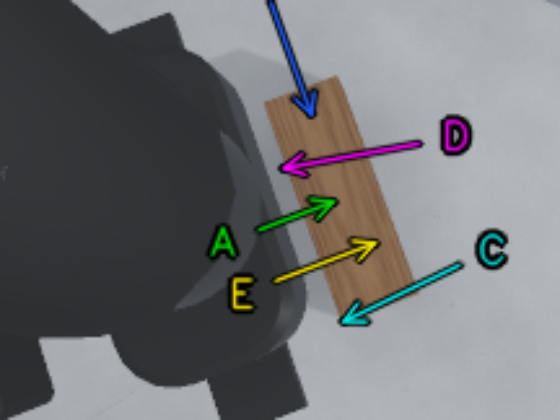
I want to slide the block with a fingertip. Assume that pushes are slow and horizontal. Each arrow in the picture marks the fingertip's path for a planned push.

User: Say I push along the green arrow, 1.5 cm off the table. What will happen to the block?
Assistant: It slides along with almost no turn.
